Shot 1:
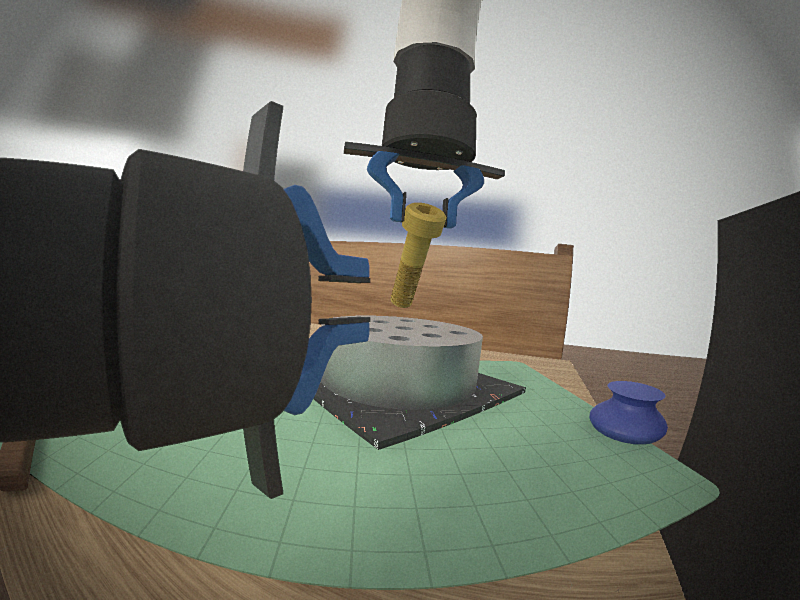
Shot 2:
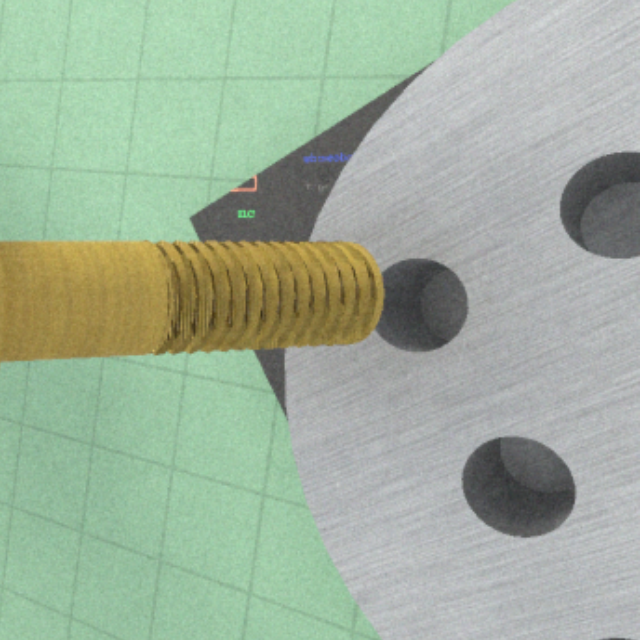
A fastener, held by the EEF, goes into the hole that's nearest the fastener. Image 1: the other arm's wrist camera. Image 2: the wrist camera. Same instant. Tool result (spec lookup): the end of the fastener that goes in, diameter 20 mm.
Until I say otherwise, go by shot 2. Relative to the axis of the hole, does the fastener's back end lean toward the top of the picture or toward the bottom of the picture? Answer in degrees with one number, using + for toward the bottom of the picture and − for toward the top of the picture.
1

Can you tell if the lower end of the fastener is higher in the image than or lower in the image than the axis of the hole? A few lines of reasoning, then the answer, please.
Tip at [349, 293], hole at [416, 305]
Gap along the axis ≈ 34.2 mm
Pushed straight in, it lands at [396, 294]
Its miss has a component of 10.8 px toward the top of the picture
Scale that way ≈ 4.57 px/mm
Offset = 10.8 / 4.57 = 2.4 mm
Answer: Higher

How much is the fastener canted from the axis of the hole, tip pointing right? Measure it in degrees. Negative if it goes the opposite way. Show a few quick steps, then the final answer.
Tip at [349, 293]
50 mm back along its center line: [105, 299]
If it were straight, that would be at [242, 289]
The difference has a component of 162.6 px left
At about 5.79 px/mm, that's 162.6 / 5.79 = 28.1 mm
Its back end leans asin(28.1 / 50) = 34° that way, so its tip points right
Answer: 34
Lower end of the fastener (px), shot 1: [401, 301]
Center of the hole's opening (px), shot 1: [399, 338]
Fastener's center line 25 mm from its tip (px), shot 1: [407, 278]
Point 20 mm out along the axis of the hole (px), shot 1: [401, 316]
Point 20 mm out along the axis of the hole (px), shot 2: [392, 305]
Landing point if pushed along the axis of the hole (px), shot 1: [398, 339]
